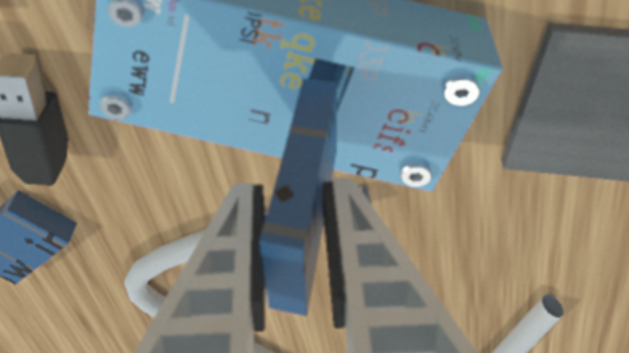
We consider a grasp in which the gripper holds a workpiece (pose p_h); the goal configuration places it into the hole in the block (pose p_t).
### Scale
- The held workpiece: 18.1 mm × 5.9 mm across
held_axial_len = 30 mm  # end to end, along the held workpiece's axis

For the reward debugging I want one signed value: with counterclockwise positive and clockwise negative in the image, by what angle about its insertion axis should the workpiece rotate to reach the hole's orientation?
-15°

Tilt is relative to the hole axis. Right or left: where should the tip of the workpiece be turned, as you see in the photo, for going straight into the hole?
left

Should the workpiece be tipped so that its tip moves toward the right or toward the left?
Its tip should move toward the left.

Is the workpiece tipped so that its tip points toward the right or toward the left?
Its tip points toward the right.

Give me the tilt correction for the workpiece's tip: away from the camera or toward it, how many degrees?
Away from the camera, 4°
